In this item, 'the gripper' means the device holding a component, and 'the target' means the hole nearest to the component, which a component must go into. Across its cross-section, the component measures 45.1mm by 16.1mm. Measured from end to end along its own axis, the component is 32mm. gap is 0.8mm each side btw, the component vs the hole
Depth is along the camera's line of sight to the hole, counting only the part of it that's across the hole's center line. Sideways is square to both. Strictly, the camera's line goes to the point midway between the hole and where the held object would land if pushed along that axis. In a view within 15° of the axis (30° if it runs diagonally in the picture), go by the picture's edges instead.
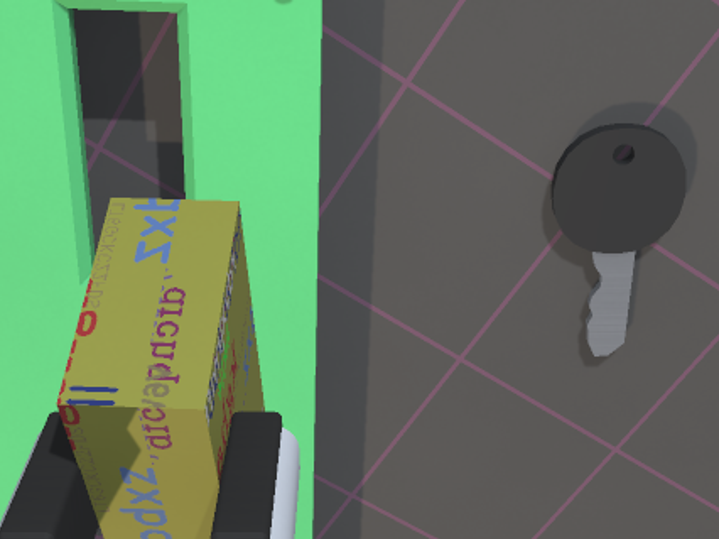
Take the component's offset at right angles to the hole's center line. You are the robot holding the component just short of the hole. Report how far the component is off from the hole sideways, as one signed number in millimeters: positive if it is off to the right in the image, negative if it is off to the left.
+18 mm

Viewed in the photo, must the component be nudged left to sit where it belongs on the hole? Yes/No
Yes

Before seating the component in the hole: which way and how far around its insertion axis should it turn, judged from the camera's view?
clockwise 2°

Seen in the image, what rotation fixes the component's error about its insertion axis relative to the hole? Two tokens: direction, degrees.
clockwise 2

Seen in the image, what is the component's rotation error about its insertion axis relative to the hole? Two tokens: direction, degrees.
anticlockwise 2

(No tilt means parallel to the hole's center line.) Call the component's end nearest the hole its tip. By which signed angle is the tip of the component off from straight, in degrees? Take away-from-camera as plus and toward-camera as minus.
-21°
